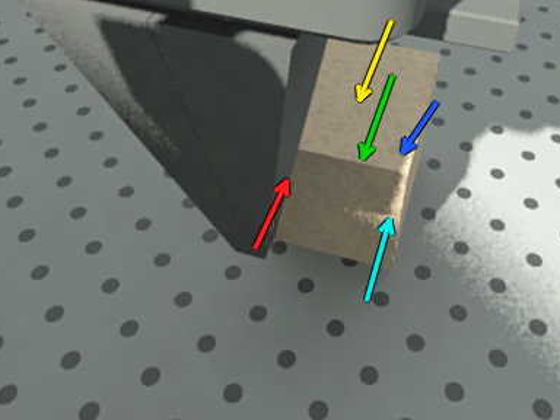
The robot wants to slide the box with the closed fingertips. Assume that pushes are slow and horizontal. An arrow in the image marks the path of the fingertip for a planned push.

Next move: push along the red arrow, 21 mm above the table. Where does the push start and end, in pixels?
From (255, 247) to (286, 181)

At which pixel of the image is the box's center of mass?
(353, 149)

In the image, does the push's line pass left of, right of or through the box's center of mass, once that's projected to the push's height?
Left of it

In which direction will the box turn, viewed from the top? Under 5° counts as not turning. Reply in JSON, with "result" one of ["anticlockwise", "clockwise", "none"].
{"result": "clockwise"}
